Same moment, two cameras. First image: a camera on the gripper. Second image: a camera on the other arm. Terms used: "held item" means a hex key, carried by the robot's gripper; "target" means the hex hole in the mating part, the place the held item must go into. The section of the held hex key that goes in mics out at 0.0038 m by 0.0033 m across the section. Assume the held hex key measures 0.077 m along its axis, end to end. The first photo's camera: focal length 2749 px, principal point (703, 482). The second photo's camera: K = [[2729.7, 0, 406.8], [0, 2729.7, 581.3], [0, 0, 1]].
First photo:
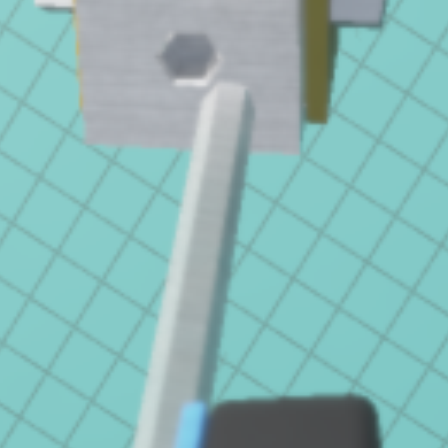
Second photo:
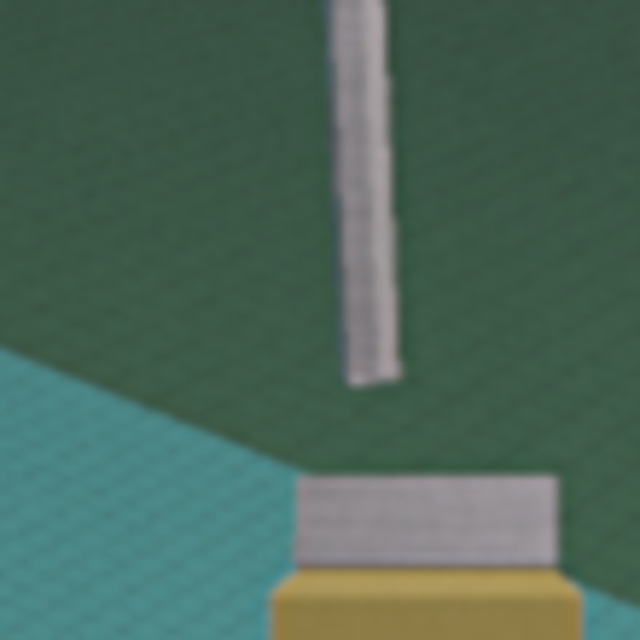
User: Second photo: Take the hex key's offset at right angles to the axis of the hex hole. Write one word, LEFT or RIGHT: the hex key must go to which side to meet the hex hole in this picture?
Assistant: RIGHT
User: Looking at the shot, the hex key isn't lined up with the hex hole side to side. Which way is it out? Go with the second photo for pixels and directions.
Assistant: Left
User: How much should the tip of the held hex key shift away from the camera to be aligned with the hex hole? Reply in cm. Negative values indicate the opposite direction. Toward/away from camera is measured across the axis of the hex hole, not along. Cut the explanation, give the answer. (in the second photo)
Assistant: 0.0
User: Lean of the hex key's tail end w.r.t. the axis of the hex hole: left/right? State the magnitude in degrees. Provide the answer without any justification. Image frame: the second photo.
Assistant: left, 2.4°
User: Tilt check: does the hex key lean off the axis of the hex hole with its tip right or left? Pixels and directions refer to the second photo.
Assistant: right
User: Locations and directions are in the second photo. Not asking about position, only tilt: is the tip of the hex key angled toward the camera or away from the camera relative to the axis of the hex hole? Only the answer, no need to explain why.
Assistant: away
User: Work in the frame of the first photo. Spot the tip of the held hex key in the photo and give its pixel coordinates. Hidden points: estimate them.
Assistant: (229, 103)
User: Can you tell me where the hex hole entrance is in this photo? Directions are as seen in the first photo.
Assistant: (189, 59)
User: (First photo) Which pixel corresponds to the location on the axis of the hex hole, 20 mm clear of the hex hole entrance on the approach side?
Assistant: (156, 198)
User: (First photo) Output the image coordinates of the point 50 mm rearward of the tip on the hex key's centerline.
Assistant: (174, 416)
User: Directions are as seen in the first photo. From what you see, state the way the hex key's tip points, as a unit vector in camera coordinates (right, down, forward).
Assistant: [-0.09, -0.47, 0.88]
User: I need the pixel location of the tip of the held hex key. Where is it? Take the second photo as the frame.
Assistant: (368, 381)
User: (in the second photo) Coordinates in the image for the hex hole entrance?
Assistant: (424, 487)
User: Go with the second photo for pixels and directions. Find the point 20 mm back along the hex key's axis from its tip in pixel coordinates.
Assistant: (355, 70)
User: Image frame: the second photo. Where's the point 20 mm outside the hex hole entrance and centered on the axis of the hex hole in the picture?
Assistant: (424, 182)
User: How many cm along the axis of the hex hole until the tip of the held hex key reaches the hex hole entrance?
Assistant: 0.7 cm
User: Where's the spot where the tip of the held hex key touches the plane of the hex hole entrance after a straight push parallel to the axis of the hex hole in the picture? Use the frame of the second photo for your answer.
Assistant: (368, 487)
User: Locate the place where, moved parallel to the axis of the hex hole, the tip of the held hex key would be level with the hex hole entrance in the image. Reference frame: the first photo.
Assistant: (238, 58)
